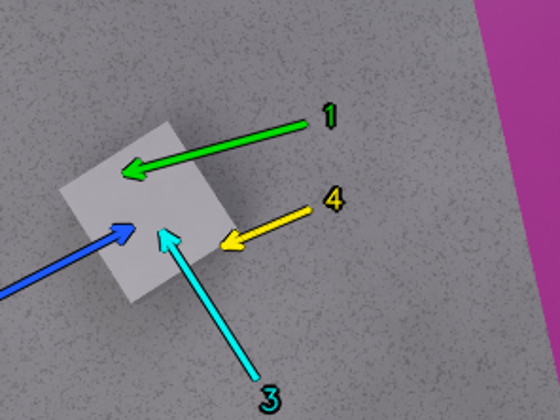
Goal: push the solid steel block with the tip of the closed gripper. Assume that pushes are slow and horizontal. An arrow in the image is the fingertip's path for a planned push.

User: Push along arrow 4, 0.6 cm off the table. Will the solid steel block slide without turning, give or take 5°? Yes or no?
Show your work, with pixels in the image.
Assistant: The push goes from (308, 209) to (224, 246).
In the image, it goes mostly left.
The center of mass is at (152, 215).
The push's line passes below the center of mass.
Pushing left, below the center of mass, turns it clockwise.
Answer: No
